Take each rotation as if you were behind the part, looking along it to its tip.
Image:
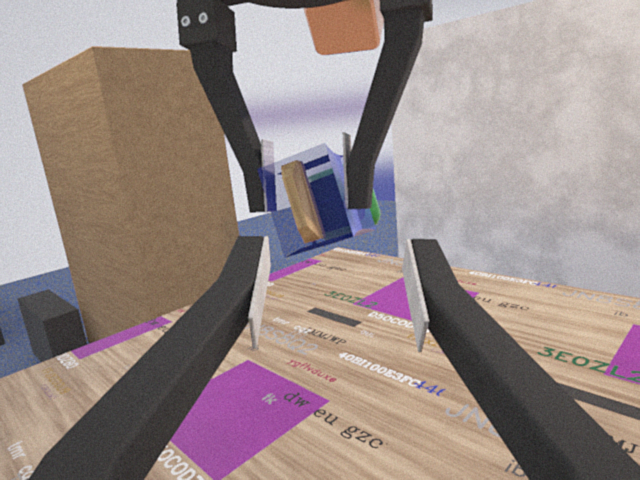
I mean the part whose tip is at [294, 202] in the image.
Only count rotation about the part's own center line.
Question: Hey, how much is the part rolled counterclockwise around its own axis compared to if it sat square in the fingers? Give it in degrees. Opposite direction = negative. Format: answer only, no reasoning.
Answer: -15.8

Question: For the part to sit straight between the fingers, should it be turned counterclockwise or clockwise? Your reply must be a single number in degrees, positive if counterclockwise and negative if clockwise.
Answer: 15.8
